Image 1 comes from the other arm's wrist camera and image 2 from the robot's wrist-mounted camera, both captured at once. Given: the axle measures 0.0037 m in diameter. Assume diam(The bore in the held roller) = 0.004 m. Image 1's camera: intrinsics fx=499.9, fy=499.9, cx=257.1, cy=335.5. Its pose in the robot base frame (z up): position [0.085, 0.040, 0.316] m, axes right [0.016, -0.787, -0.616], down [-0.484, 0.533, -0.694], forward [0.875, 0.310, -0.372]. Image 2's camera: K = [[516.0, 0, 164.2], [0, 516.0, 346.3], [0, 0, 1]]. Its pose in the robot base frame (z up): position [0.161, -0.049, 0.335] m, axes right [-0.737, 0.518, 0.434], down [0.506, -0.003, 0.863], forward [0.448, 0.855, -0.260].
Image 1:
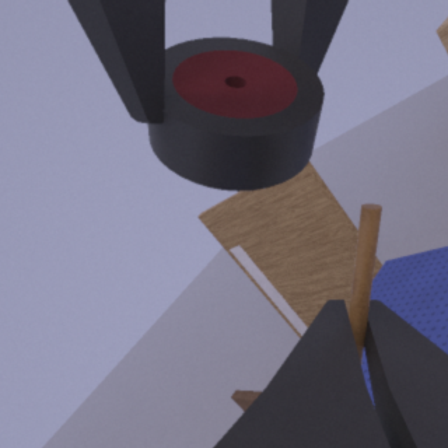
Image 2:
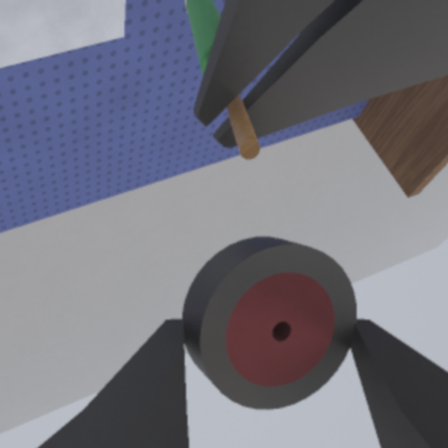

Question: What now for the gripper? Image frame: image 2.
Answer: Tilt the held roller's tail end 22° left and 16° away from the camera, pivoting on its leading end. Move the held roller 7 mm right and 31 mm toward the camera. Then push it straight on.
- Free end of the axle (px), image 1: [371, 206]
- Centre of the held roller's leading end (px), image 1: [231, 140]
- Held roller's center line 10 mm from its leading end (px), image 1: [235, 92]
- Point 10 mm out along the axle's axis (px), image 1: [379, 146]
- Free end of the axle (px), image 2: [249, 149]
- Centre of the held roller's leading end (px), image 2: [254, 314]
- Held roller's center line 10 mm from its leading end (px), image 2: [276, 328]
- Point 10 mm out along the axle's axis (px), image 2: [258, 173]
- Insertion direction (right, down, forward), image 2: [-0.01, -0.67, 0.74]
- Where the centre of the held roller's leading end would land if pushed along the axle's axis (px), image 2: [249, 291]
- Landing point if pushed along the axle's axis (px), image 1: [232, 181]
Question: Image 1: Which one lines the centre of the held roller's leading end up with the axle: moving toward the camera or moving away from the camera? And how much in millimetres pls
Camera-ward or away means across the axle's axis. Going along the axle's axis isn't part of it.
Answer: Toward, 17 mm
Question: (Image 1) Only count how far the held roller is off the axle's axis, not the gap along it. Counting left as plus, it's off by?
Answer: 27 mm
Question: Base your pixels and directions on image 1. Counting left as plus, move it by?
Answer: -27 mm
